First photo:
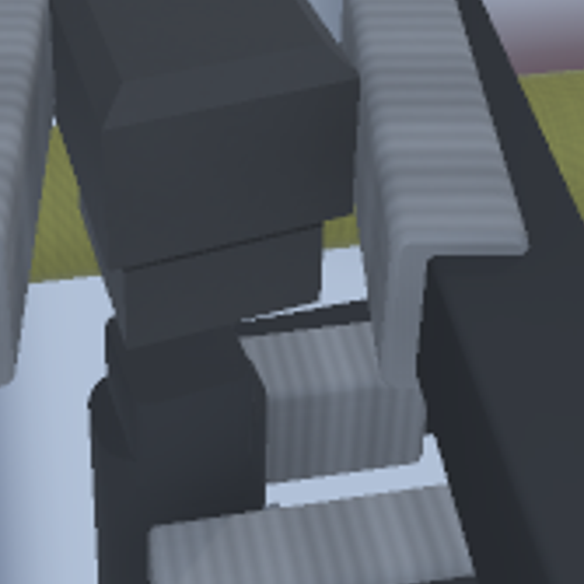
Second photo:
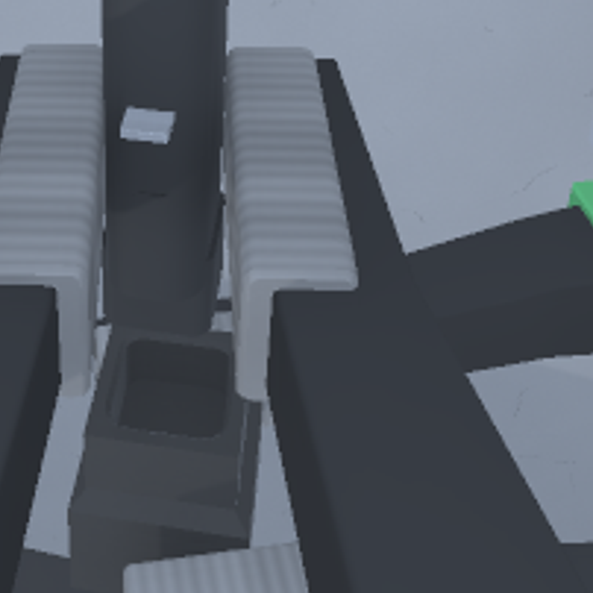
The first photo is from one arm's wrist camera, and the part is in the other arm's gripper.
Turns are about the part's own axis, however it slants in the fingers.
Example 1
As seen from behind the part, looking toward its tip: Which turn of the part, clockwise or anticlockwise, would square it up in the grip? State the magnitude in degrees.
anticlockwise, 10°
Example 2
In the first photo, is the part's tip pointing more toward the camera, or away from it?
toward
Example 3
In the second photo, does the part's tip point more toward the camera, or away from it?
away
